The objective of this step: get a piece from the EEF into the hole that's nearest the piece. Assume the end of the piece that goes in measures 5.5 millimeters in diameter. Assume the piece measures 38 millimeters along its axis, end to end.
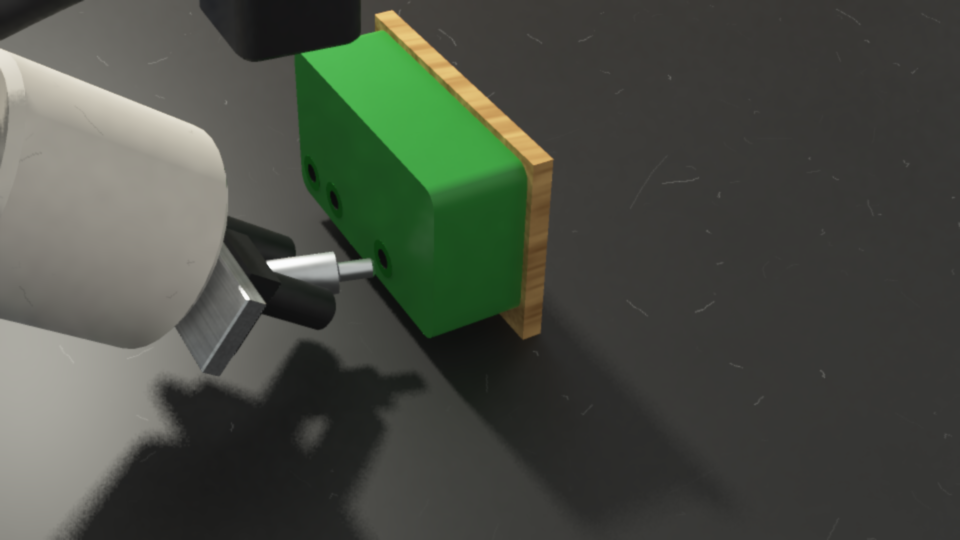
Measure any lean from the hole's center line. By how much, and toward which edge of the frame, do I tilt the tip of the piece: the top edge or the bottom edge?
10° toward the top edge

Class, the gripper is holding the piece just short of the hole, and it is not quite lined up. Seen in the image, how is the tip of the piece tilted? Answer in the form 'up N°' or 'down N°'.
down 10°

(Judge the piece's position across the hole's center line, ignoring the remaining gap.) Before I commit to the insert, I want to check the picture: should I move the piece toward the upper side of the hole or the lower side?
Move it toward the upper side in the picture.

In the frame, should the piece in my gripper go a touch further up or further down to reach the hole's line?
up

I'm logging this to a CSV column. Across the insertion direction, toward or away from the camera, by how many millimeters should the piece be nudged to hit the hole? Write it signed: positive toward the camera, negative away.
-9.5

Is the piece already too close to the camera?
Yes

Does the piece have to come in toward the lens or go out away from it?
out

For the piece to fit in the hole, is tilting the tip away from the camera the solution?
Yes

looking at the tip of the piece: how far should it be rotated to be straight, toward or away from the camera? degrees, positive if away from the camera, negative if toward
+12°

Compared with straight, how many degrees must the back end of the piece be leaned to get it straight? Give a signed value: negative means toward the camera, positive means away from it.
-12°
